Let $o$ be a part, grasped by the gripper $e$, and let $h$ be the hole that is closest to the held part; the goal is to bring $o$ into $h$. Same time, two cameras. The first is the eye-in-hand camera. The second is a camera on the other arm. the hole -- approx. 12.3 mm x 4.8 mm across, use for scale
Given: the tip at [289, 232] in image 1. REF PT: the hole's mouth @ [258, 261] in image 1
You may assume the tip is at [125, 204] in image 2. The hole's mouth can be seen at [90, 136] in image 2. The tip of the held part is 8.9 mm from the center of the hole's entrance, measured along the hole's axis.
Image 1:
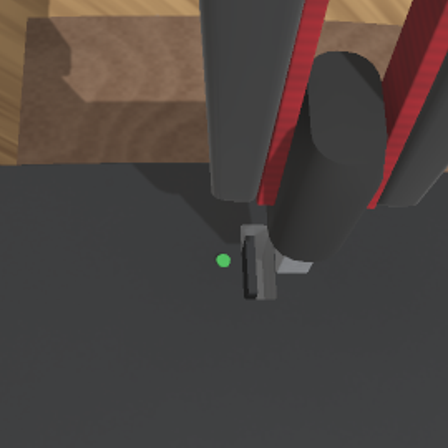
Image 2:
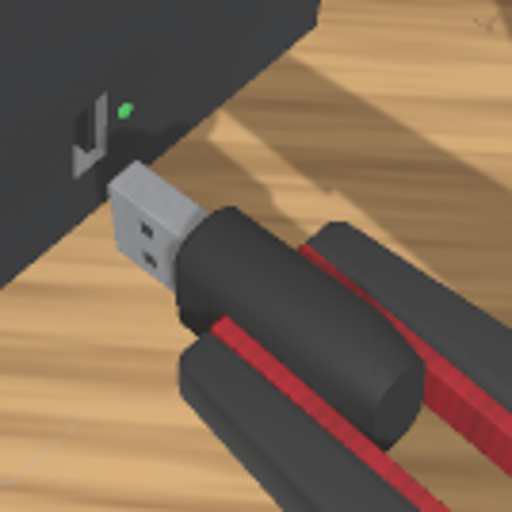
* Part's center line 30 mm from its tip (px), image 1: [331, 141]
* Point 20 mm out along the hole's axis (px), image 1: [276, 194]
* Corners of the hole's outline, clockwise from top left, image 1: [240, 224], [271, 225], [276, 299], [244, 299]
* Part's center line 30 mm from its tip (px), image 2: [334, 361]
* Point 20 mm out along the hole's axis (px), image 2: [221, 247]
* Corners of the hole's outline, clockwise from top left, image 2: [75, 117], [106, 92], [105, 153], [75, 178]
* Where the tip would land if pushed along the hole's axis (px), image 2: [68, 155]
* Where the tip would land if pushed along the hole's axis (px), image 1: [280, 260]
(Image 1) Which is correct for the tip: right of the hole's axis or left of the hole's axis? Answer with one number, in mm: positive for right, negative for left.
3.1
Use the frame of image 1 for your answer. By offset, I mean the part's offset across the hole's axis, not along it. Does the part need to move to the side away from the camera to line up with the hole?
No
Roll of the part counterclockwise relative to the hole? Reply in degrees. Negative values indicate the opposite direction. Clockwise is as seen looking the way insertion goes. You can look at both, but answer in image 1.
-0.3
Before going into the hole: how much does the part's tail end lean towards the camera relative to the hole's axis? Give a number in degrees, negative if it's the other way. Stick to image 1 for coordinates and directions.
7.6
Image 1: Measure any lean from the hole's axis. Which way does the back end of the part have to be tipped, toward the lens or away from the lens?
Away from the lens
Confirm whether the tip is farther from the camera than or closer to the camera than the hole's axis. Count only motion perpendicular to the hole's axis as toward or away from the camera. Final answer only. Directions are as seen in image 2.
Closer
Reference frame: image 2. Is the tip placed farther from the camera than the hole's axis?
No
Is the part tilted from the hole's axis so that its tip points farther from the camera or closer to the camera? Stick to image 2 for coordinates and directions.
Farther
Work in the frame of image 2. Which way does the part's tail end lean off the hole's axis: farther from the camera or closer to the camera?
Closer
